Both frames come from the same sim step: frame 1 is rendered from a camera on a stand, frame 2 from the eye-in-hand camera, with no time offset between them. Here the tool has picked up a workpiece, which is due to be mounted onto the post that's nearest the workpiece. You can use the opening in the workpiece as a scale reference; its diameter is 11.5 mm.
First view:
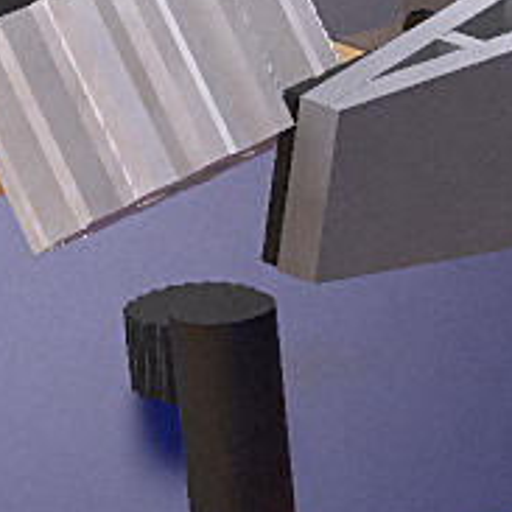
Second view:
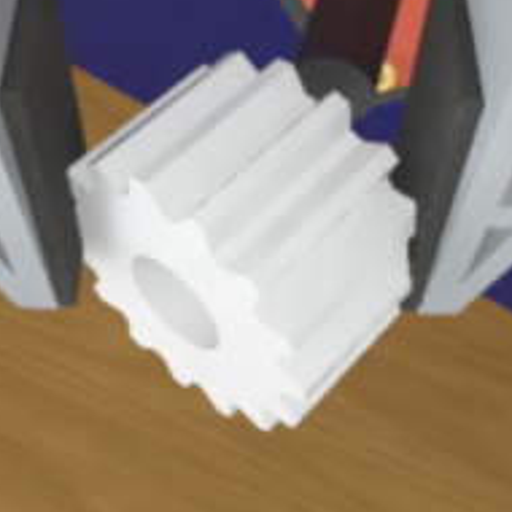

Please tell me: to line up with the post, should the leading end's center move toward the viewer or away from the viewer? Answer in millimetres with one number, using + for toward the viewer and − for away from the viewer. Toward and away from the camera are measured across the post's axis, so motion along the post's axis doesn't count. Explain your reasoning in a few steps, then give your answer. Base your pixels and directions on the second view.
The second view: leading end at (301, 187), post at (330, 91)
The first view: leading end at (197, 178), post at (222, 306)
Let g be the gap along the axis, d the offset away from the second view's camera, and s the offset to the right in the second view
s ≈ 0.1 mm
In the second view it looks 10.1 mm out along the axis: 0.73 g + 0.68 d = 10.1
In the first view it looks 11.4 mm out along the axis: 0.95 g - 0.22 d - 0.21 s = 11.4
Solving: g = 12.4 mm, d = 1.6 mm
Final answer: 1.6
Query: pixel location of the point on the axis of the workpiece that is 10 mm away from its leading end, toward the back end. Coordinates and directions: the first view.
(148, 76)
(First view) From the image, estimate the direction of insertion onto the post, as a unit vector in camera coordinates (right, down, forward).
[0.10, 0.96, 0.25]
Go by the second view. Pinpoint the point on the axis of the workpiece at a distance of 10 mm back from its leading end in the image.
(235, 247)
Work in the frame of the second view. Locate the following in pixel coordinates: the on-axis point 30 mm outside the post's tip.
(257, 326)
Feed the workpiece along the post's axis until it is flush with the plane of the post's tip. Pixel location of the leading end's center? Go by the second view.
(327, 101)
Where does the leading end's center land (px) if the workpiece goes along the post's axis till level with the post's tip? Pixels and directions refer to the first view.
(210, 311)
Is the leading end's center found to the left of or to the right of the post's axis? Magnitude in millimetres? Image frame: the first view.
1.1 mm left
